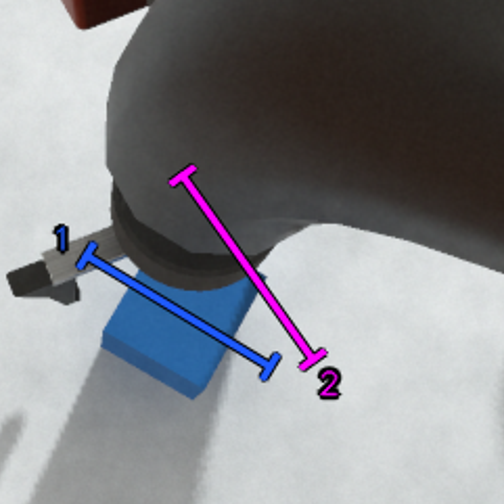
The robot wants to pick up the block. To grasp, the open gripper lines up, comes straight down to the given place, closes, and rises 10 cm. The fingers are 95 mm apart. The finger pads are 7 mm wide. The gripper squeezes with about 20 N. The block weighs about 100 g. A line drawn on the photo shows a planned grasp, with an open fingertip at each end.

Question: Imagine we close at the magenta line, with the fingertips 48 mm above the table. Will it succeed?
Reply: No.
